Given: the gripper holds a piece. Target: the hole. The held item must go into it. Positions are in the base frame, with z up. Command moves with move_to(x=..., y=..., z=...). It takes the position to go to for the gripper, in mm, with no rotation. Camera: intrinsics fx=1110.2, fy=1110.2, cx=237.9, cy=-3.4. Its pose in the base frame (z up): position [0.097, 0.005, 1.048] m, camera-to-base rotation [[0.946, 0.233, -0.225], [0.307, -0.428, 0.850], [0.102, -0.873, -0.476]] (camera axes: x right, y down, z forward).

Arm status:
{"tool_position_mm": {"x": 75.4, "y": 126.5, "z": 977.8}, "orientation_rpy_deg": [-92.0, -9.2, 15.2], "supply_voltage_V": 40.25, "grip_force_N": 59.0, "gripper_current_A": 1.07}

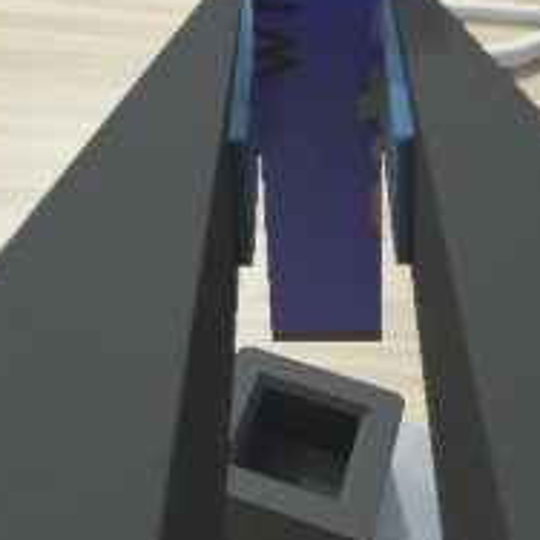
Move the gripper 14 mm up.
move_to(x=75.4, y=126.5, z=991.8)
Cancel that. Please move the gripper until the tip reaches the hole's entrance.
move_to(x=75.2, y=126.2, z=953.2)
